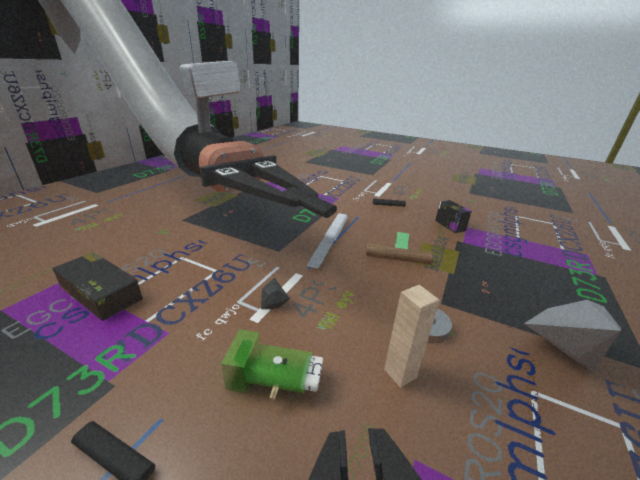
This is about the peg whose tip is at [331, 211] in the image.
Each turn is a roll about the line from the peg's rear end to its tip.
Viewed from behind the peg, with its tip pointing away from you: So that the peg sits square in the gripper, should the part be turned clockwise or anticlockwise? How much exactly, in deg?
14° anticlockwise
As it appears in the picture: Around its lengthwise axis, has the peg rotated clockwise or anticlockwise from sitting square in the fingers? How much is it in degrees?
14° anticlockwise
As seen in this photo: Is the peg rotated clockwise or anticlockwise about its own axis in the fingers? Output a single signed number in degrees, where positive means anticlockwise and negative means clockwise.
14
